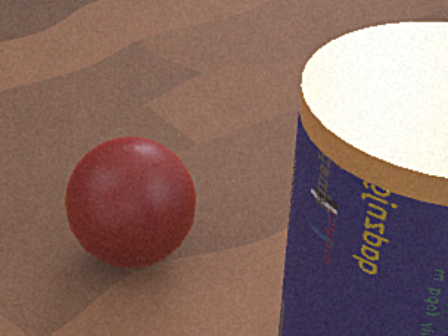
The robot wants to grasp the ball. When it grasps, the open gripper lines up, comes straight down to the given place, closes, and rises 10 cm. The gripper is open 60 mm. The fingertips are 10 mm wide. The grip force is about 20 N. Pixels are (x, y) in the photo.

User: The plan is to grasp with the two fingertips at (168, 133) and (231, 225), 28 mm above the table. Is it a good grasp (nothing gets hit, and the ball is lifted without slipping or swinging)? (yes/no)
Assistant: no
